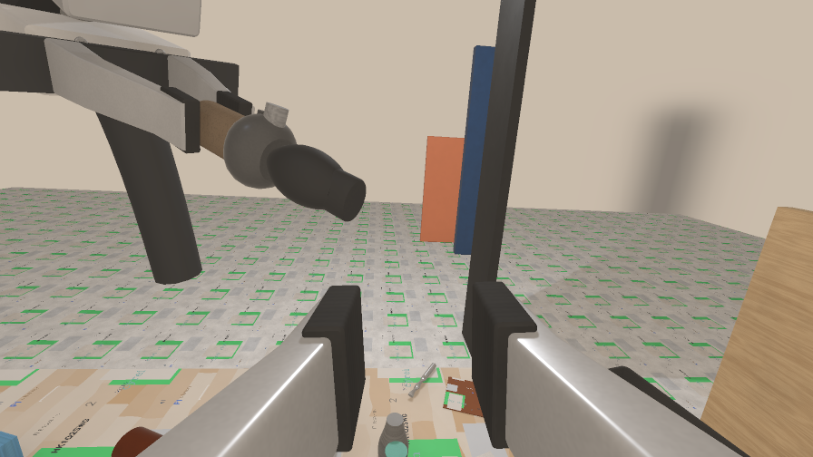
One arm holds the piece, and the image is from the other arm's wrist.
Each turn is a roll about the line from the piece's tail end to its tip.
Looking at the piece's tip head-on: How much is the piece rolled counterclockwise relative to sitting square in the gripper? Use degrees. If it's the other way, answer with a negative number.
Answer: -11
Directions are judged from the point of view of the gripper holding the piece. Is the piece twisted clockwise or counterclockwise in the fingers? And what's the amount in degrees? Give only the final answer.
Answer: Counterclockwise, 11°
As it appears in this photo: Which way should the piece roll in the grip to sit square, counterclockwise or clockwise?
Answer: Counterclockwise
